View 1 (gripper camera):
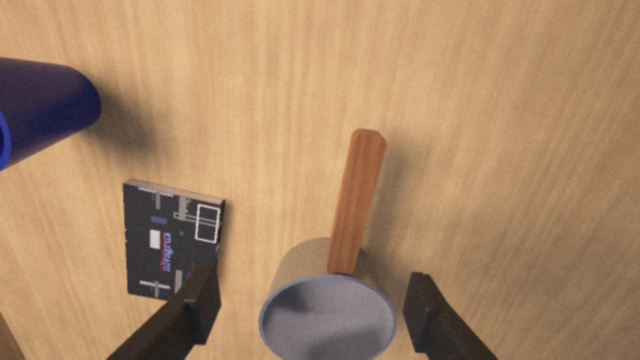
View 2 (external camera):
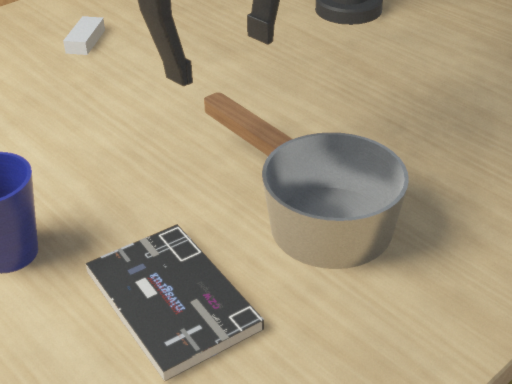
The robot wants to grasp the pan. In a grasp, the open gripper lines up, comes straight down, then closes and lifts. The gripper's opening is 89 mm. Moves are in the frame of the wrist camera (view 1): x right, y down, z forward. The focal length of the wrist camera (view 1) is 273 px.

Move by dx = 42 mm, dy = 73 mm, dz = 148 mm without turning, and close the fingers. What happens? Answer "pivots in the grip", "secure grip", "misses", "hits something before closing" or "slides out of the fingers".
secure grip

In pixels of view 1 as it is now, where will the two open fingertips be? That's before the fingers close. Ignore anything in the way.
(314, 300) and (402, 304)

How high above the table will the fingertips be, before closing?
26 mm

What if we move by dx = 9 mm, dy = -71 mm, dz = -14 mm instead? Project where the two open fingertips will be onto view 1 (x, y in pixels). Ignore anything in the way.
(227, 130) and (437, 139)

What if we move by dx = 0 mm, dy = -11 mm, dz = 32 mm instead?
(239, 245) and (389, 251)
